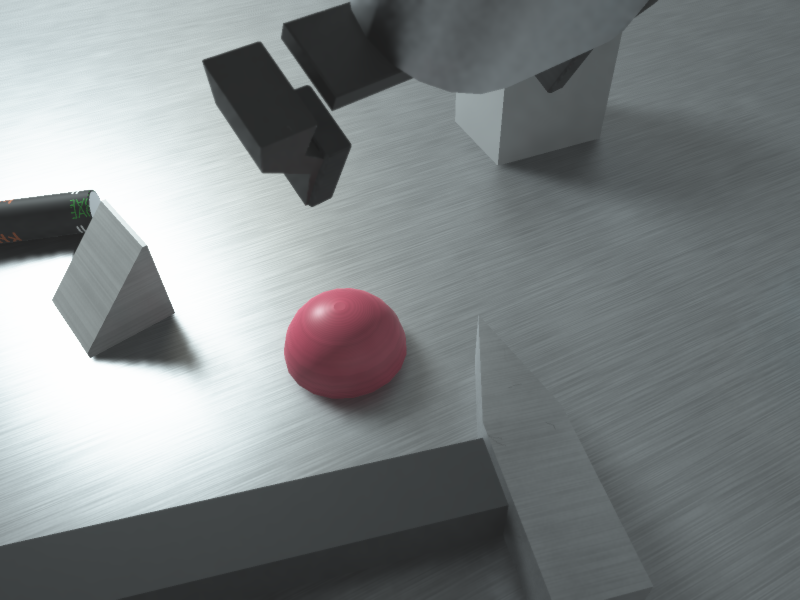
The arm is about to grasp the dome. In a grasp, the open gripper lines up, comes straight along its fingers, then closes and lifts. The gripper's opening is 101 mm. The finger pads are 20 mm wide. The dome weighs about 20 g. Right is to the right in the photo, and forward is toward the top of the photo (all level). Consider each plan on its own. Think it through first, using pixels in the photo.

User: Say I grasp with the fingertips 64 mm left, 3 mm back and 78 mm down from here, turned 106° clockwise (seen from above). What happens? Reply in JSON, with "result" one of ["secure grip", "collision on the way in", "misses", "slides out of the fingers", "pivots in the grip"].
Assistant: Open fingertips: (259, 220) and (323, 365)
Their height above the table: 9 mm
Way in: a finger hits the dome at (328, 346).
Answer: {"result": "collision on the way in"}

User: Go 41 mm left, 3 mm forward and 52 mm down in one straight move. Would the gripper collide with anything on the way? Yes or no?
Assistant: Path of the gripper's tip: (433, 116) to (334, 228)
Height above the table: 87 mm to 34 mm
Nothing is in the way.
Answer: No
